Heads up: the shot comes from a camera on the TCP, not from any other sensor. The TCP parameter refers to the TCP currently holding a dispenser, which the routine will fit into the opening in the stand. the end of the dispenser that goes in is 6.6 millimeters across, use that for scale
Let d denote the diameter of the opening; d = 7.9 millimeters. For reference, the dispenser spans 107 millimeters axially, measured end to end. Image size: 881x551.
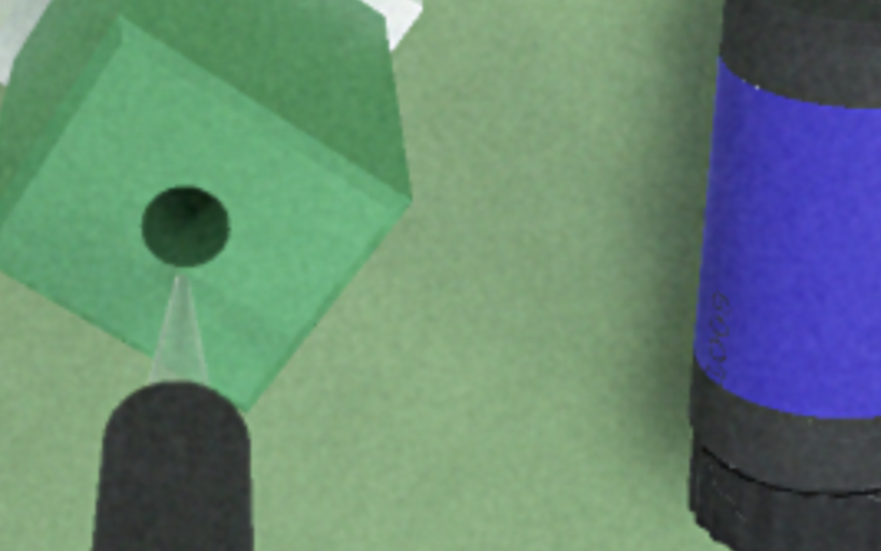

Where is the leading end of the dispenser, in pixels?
[181, 280]
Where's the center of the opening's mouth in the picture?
[185, 227]
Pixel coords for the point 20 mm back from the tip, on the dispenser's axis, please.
[178, 376]
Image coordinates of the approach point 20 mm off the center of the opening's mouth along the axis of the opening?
[179, 338]
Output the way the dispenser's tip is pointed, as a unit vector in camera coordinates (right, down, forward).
[0.01, -0.52, 0.85]
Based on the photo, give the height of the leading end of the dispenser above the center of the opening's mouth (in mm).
1.4 mm
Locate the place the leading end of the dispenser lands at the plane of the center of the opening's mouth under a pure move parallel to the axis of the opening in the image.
[182, 273]
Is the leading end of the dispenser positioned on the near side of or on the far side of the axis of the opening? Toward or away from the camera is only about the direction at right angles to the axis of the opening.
far side
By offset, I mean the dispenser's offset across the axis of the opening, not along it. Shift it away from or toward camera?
Toward
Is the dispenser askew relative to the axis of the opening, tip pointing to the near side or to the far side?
far side
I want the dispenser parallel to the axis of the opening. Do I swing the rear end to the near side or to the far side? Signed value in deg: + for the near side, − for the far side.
-4.9
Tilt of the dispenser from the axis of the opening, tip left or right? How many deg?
left, 0.5°
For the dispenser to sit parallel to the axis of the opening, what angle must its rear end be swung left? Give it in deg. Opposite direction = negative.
0.5
